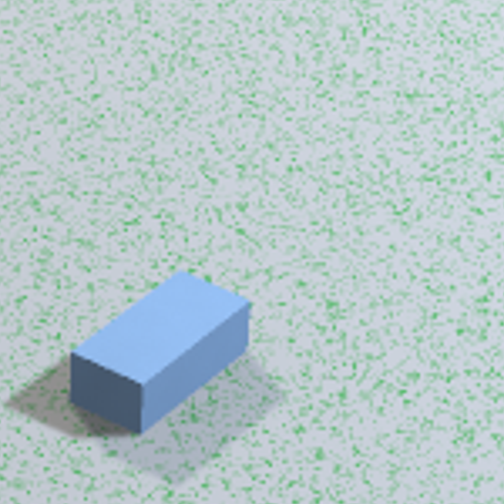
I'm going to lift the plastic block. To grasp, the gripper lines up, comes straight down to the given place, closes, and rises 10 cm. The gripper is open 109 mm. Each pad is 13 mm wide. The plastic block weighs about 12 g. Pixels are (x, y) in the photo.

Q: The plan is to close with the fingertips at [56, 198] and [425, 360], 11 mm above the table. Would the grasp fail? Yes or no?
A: Yes
